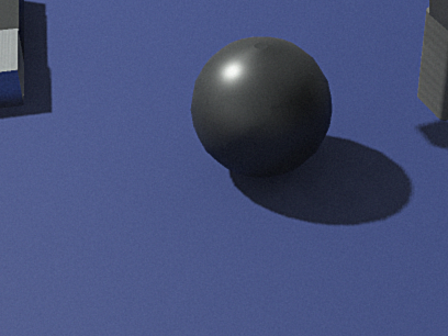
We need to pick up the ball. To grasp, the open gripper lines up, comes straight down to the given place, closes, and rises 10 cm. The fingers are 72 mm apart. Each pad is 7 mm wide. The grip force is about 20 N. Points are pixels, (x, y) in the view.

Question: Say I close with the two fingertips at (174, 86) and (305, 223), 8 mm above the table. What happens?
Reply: It's held firmly, and lifts cleanly.
